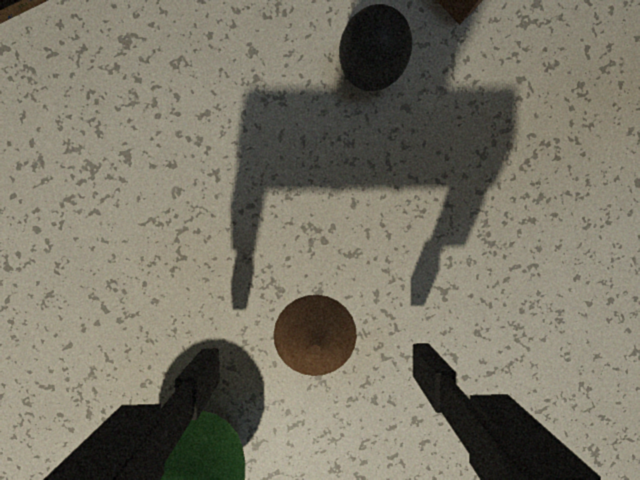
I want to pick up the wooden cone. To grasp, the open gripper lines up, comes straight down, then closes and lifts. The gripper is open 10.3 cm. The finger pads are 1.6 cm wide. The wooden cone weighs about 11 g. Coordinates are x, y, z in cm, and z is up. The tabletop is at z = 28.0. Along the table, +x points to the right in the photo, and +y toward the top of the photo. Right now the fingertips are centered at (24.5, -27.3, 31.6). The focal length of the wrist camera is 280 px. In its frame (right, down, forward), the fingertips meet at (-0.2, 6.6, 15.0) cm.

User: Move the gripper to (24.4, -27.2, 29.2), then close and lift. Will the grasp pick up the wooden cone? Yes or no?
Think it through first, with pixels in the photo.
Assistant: Open fingertips: (231, 343) and (396, 339)
Their height above the table: 1.2 cm
Way in: clear.
The fingers overlap it by 0.9 cm from their tips.
They meet a corner or a slope.
That's too steep for friction to hold.
Answer: No
